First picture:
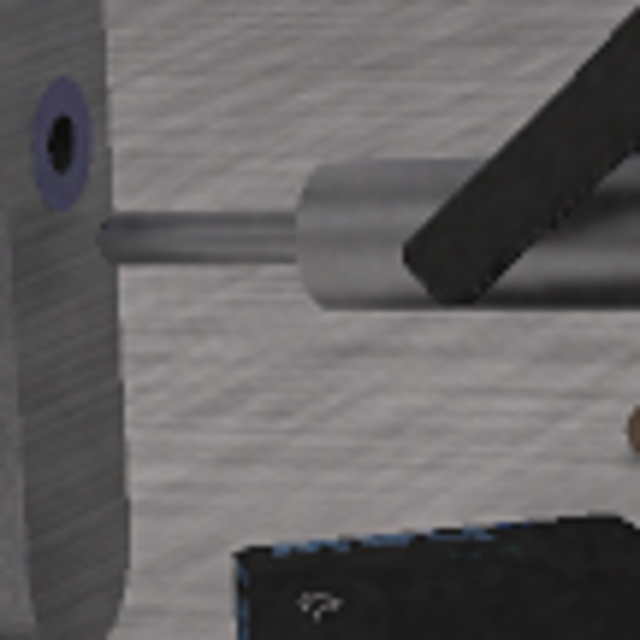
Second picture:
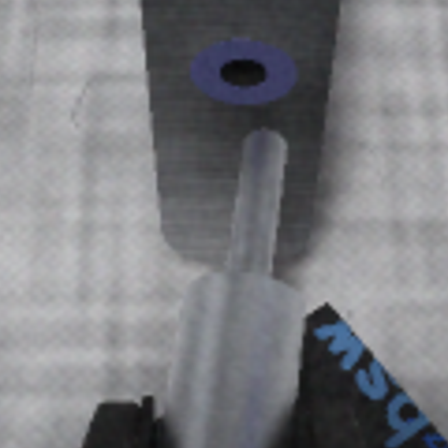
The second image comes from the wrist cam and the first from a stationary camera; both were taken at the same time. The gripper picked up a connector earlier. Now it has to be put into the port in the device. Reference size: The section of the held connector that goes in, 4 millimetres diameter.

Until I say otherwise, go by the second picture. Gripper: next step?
Swing the connector's tail end 4° right and 3° away from the camera, pivoting on its leading end. Shift the connector 2 mm left and 7 mm towards the camera. Then guide it straight in.
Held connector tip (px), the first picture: x=108, y=239
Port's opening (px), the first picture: x=61, y=144
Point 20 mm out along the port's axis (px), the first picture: x=323, y=151
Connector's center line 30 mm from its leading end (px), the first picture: x=488, y=233
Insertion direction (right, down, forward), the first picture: [-0.83, -0.04, 0.55]
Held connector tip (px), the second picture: x=266, y=138
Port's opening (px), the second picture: x=243, y=73
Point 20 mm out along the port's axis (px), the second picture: x=234, y=269
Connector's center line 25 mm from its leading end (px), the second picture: x=234, y=376
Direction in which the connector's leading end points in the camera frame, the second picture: [0.13, -0.89, 0.43]
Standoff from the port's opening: 2 mm
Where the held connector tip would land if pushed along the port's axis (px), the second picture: x=267, y=120
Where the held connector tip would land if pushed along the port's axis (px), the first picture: x=81, y=238
